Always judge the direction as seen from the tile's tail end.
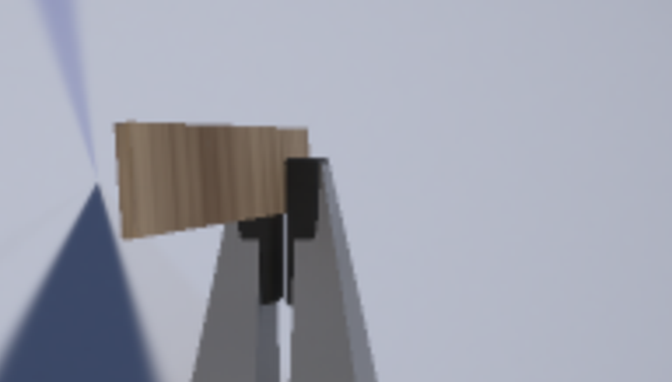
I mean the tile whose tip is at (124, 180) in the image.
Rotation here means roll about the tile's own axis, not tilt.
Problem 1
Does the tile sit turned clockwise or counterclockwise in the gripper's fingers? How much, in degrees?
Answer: clockwise, 3°
